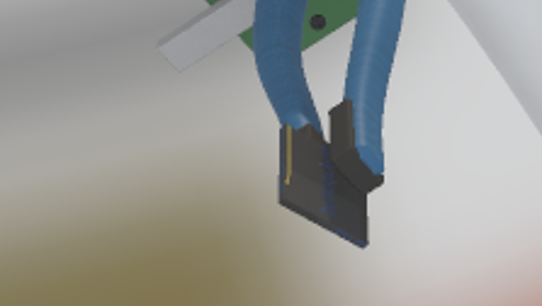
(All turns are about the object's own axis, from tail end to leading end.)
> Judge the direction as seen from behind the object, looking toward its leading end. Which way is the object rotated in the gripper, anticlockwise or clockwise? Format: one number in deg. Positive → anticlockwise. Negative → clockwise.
-18
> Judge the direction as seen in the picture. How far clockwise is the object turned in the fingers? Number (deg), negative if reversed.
-18
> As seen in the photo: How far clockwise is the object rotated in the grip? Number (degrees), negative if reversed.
-18
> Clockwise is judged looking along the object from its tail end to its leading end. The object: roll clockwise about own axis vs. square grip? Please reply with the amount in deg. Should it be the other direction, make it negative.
18
